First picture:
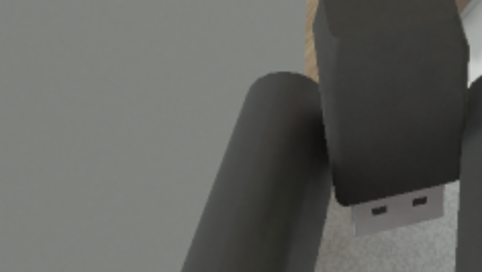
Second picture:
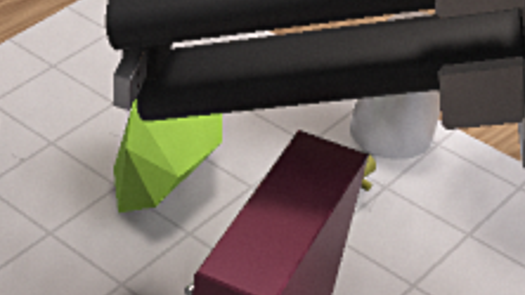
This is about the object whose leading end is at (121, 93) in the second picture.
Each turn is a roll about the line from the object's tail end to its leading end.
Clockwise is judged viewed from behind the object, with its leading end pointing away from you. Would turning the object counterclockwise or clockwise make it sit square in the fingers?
clockwise
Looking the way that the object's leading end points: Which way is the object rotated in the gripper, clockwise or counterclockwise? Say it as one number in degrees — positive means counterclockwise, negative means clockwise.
16
